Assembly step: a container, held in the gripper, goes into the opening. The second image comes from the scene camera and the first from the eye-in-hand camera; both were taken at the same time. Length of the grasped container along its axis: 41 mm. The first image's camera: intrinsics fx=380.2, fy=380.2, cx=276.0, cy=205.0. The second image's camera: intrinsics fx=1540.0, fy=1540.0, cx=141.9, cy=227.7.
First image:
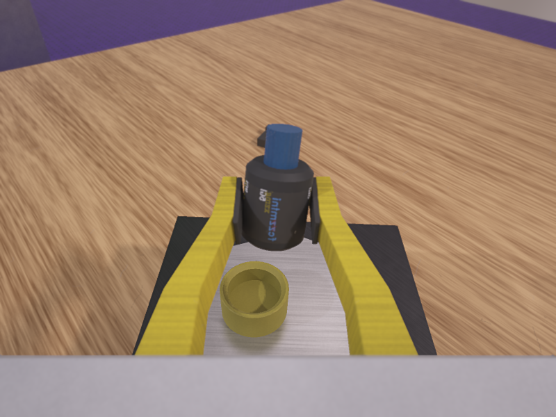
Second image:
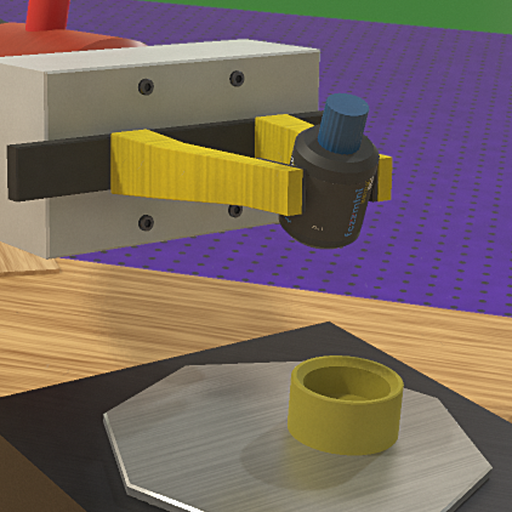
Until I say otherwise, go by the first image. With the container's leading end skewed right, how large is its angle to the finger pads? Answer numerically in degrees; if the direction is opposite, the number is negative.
-6

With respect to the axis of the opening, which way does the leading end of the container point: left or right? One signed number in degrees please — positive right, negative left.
-5

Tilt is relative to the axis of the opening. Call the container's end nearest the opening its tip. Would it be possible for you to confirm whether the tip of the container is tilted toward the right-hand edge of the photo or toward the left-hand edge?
It is tilted toward the left-hand edge.

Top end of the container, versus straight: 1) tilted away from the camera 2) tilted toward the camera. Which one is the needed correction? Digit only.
2

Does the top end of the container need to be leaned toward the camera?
Yes

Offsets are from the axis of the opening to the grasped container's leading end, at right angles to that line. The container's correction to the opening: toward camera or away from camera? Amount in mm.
Away from camera, 10 mm.

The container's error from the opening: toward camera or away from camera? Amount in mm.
Toward camera, 10 mm.
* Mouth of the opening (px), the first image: (254, 287)
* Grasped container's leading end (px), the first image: (271, 237)
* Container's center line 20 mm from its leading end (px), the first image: (277, 187)
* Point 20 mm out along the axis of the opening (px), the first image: (254, 258)
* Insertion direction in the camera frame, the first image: [-0.03, 0.75, 0.66]
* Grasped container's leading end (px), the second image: (318, 229)
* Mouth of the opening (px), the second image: (347, 378)
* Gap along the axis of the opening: 43 mm
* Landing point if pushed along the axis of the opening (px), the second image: (306, 370)
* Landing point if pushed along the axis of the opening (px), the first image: (269, 305)

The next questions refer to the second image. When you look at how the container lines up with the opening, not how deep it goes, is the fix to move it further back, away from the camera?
No

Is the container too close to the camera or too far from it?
Too far

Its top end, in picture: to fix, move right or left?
left

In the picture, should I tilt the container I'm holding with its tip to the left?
No
